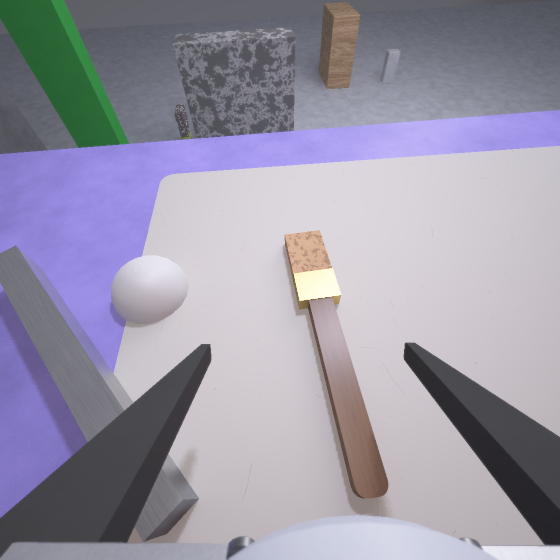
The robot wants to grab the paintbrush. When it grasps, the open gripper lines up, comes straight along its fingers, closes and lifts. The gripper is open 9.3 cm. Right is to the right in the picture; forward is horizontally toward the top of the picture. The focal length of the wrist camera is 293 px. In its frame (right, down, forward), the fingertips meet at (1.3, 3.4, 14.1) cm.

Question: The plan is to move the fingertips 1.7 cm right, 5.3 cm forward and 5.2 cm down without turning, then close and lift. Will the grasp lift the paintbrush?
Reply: Yes.
